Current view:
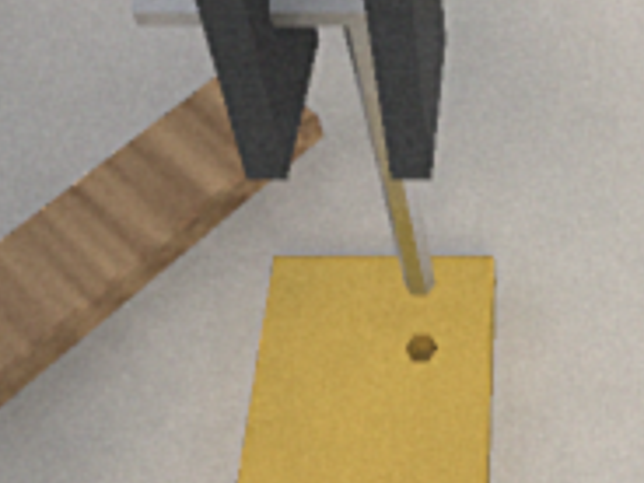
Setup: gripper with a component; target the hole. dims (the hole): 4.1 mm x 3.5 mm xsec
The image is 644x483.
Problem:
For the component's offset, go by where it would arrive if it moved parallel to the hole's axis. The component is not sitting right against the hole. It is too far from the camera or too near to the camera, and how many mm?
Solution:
Too far from the camera, by 5.6 mm.
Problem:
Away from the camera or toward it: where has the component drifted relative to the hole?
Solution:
Away from it
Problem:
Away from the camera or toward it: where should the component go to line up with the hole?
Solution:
Toward it
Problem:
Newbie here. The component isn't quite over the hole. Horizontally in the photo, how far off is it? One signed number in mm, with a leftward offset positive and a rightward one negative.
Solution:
-1.6 mm
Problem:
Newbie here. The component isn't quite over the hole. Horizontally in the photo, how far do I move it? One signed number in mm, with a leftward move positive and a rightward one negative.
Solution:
+1.6 mm
